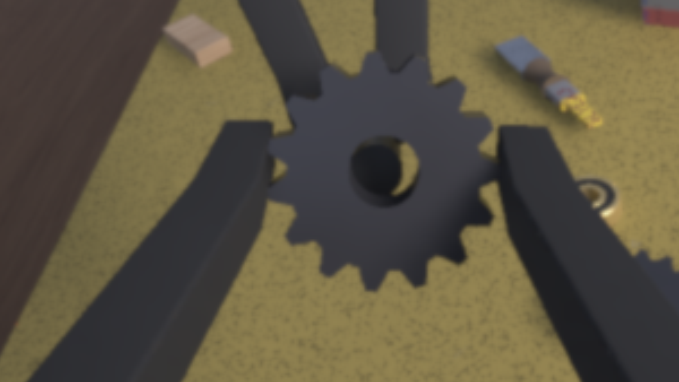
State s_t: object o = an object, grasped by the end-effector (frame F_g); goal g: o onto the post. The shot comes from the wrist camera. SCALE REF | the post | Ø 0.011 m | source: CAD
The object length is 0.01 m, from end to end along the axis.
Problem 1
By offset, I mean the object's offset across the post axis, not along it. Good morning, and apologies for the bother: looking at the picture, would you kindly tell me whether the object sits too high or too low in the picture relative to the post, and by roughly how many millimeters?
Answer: Too high, by 3.4 mm
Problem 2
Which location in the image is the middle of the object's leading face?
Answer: (383, 161)
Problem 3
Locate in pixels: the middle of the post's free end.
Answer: (376, 171)
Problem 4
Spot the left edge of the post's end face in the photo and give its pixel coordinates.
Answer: (348, 171)
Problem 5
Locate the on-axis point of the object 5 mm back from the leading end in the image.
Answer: (383, 166)
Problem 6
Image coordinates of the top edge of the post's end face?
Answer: (375, 144)
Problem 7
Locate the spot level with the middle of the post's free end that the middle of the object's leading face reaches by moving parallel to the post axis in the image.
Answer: (383, 154)
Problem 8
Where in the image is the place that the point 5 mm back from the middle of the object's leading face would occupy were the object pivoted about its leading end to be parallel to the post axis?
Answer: (383, 166)
